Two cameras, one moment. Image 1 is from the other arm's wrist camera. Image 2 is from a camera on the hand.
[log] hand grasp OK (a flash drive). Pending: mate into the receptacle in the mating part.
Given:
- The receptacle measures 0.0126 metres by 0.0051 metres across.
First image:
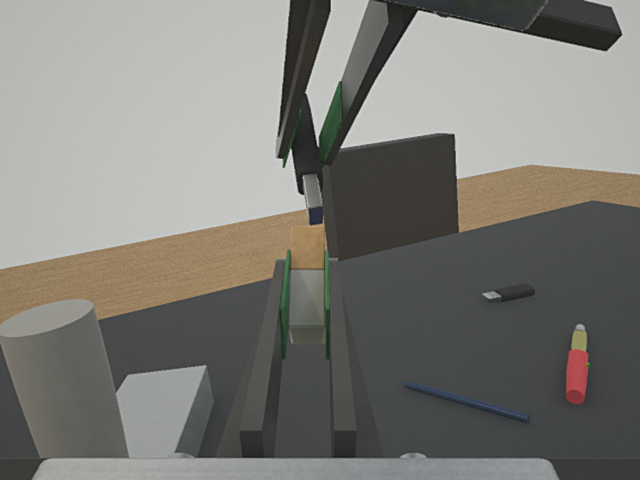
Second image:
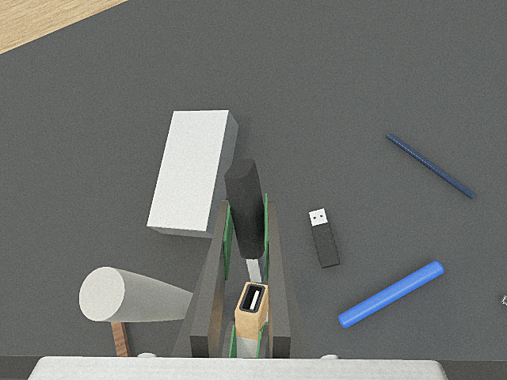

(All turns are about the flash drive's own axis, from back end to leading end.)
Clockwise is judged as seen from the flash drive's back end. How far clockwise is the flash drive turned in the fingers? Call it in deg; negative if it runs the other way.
14.1
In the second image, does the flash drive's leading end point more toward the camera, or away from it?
away
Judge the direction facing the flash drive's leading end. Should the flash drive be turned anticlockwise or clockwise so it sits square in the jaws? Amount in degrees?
clockwise, 14.1°
